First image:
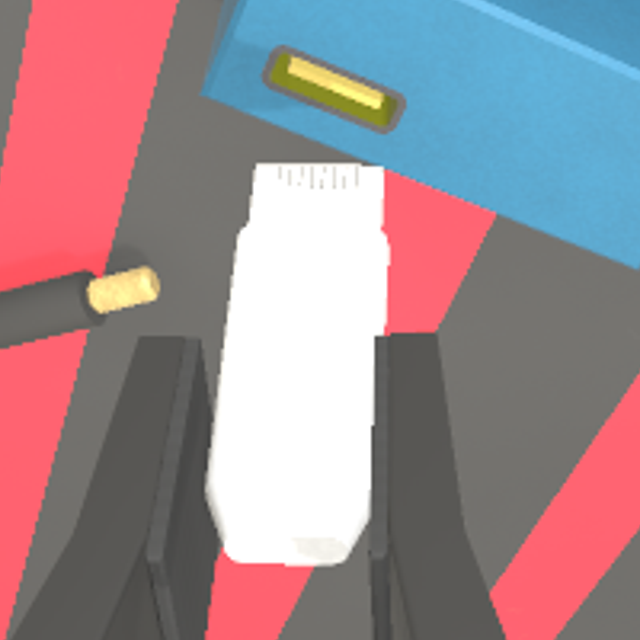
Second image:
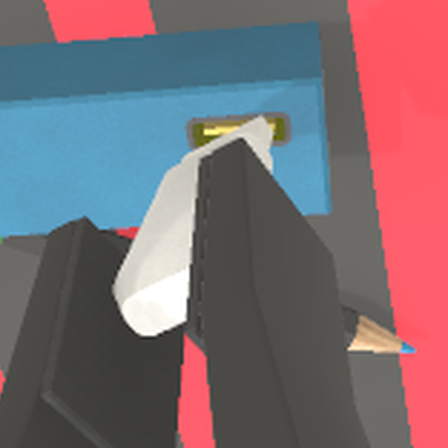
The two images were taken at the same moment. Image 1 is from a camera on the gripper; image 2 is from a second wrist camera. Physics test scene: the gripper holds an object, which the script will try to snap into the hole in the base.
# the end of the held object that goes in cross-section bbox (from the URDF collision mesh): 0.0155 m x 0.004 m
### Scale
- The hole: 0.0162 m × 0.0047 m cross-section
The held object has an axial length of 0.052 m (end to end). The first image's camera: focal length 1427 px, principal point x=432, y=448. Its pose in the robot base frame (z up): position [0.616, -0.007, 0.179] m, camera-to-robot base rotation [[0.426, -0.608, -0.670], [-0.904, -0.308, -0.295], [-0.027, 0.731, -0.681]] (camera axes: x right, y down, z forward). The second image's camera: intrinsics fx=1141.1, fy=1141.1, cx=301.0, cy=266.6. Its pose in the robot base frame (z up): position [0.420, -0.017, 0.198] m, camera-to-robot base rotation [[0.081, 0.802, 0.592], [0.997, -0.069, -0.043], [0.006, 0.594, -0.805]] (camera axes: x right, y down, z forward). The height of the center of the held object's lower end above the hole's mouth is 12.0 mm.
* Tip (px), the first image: x=320, y=175
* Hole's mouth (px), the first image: x=334, y=90
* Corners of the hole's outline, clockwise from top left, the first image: x=280, y=50, x=401, y=100, x=385, y=128, x=267, y=80
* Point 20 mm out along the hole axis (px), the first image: x=321, y=187
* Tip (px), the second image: x=228, y=145
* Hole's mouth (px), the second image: x=238, y=131
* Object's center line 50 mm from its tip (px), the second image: x=173, y=294
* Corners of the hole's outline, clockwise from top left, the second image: x=190, y=123, x=284, y=116, x=286, y=140, x=194, y=147
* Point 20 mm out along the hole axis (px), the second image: x=234, y=194
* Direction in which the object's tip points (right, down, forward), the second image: [0.08, -0.47, 0.88]
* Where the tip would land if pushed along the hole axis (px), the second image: x=231, y=110
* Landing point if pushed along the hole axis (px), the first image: x=327, y=119

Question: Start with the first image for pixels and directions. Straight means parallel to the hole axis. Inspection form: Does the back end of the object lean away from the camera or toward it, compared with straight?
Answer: The back end leans 10° away from the camera.

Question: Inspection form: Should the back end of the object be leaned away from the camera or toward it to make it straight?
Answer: The back end should be leaned 10° toward the camera.

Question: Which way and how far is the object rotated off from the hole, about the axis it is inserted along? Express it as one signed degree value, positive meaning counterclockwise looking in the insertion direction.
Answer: +26°

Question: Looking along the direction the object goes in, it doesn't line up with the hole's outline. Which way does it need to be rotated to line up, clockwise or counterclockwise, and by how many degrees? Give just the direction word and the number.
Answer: clockwise 26

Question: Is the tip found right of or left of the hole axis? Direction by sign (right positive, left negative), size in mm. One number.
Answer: -0.4

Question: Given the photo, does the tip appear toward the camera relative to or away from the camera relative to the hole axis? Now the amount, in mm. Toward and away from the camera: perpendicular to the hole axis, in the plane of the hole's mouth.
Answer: Away, 4.4 mm

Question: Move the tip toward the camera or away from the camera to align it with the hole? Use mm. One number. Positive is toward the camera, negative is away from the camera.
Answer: 4.4

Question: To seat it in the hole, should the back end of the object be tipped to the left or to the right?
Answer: left

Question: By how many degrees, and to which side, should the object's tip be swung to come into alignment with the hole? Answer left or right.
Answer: 2 degrees, right

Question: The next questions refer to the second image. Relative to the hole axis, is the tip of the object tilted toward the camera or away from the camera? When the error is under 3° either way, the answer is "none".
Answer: Away
